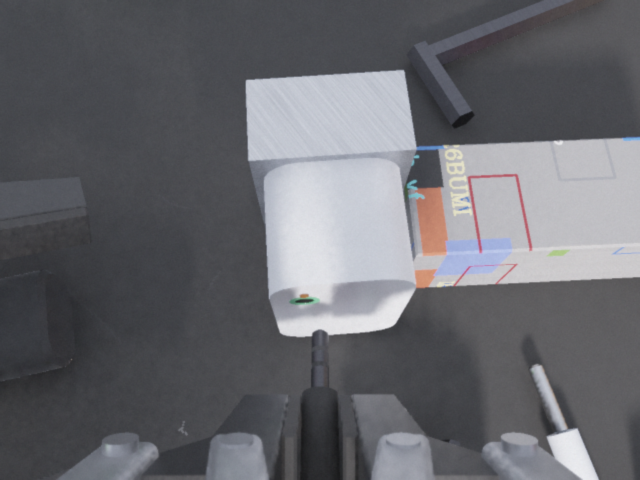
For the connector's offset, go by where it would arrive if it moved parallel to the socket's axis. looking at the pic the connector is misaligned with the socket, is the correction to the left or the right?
to the left

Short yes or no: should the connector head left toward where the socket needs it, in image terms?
Yes

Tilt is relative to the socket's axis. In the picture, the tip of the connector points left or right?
right

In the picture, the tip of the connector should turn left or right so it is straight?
left

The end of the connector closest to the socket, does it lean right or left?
It leans right.

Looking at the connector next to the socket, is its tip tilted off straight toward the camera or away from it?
Its tip is tilted off away from the camera.

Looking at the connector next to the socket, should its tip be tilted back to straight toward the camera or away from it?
Its tip should be tilted back toward the camera.
